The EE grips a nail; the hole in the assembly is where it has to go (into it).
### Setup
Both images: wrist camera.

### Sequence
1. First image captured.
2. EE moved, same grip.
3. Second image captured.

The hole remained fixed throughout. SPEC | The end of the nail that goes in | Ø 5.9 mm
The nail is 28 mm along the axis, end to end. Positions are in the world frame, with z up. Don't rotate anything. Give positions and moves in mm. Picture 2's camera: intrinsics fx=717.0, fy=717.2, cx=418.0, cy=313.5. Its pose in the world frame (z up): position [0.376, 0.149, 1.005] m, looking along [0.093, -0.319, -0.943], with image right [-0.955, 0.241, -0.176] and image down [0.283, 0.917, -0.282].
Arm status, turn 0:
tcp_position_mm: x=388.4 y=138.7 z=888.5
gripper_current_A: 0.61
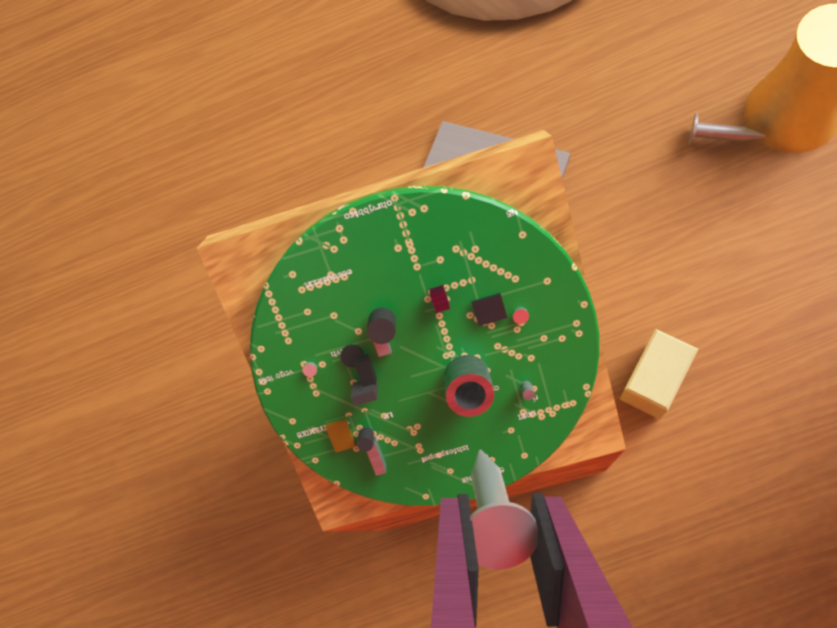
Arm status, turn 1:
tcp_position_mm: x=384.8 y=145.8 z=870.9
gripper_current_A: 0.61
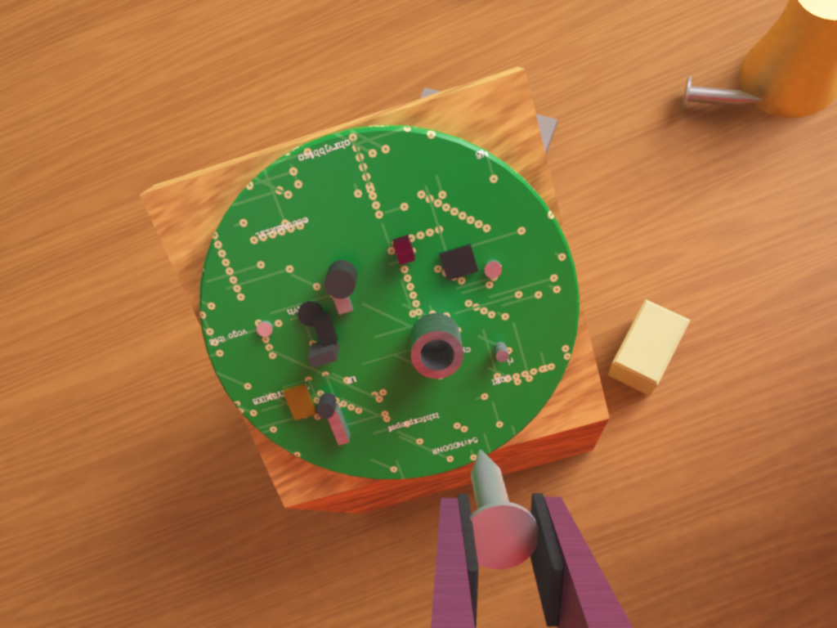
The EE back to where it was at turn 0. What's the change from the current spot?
x=3.6 y=-7.1 z=17.6

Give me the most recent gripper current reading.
0.61 A

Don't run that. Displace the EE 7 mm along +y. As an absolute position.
x=384.8 y=152.8 z=870.9
